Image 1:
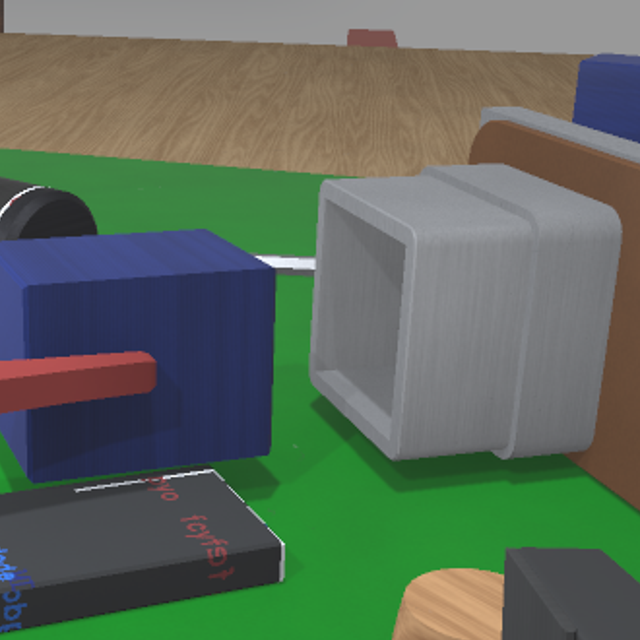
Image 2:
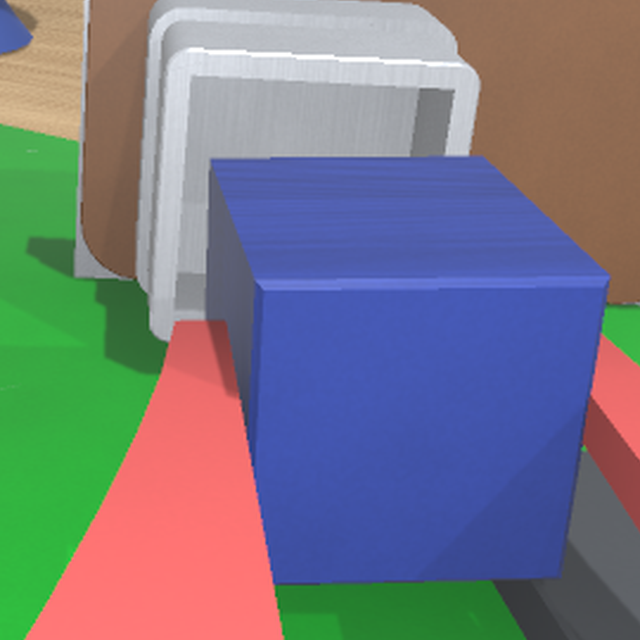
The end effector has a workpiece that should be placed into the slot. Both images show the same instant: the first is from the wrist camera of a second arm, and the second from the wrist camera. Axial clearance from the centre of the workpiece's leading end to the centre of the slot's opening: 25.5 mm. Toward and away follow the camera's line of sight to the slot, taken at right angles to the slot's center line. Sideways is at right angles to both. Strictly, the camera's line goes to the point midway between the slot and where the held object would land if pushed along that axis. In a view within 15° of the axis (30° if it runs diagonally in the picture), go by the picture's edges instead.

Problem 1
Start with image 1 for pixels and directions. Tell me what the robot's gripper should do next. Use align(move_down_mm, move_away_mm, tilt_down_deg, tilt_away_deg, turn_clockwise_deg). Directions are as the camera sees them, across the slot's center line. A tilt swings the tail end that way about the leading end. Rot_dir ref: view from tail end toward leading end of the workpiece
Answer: align(-2.9, 0.1, -1, 3, 3)
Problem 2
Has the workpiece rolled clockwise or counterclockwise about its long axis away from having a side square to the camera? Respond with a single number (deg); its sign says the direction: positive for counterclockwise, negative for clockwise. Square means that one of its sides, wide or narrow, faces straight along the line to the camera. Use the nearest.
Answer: -18
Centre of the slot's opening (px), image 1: (356, 314)
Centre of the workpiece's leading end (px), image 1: (239, 336)
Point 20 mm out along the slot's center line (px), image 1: (264, 320)
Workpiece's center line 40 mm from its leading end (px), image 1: (44, 354)
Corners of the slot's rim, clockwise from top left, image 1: (325, 197), (406, 245), (389, 441), (314, 371)
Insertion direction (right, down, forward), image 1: [0.96, -0.07, 0.27]
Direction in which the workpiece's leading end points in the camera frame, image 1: [0.95, -0.09, 0.31]
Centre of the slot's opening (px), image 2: (308, 210)
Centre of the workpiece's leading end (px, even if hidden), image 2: (336, 284)
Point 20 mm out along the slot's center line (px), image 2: (325, 252)
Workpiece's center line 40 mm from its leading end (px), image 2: (402, 410)
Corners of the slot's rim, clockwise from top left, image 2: (190, 75), (454, 89), (417, 334), (173, 322)
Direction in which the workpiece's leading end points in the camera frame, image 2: [-0.05, -0.41, 0.91]
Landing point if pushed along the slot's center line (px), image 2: (313, 226)
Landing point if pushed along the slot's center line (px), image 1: (357, 328)
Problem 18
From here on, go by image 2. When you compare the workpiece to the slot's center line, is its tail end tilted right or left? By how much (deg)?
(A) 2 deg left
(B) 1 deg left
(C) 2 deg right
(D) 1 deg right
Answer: C
